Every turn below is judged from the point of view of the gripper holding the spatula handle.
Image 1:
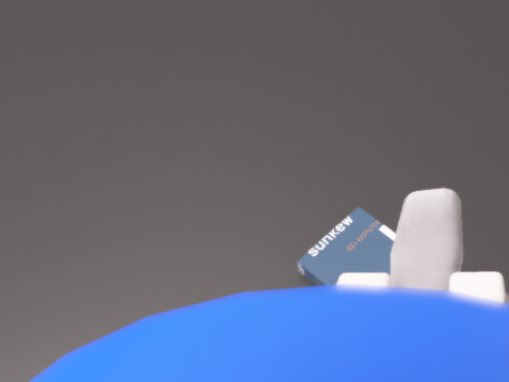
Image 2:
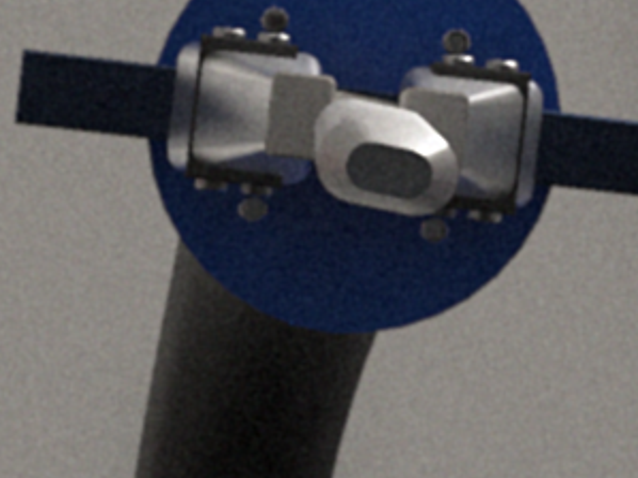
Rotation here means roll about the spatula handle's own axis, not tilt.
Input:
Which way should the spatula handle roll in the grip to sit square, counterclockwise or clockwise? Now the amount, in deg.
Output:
Clockwise, 5.4 degrees
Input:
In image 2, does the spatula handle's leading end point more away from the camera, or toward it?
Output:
Toward
